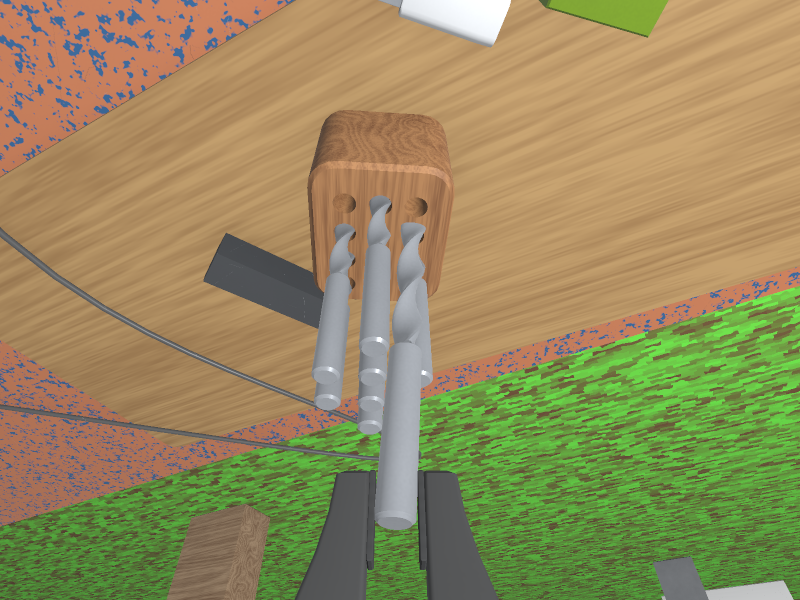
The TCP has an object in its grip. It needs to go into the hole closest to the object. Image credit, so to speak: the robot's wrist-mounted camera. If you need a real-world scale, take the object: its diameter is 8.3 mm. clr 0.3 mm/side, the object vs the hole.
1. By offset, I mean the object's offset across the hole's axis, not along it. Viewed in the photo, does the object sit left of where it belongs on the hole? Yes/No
Yes
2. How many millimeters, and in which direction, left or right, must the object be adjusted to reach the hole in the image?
1 mm, right
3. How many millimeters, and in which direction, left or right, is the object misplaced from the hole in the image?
1 mm, left
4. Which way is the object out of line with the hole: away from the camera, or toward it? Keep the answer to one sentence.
It is out of line toward the camera.
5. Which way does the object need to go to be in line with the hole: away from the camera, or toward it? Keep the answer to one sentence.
It needs to go away from the camera.
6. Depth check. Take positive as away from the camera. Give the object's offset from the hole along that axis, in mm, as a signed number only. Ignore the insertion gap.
-8
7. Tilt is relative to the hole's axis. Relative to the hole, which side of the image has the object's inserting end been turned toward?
Right
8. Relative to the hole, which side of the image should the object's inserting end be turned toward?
Left
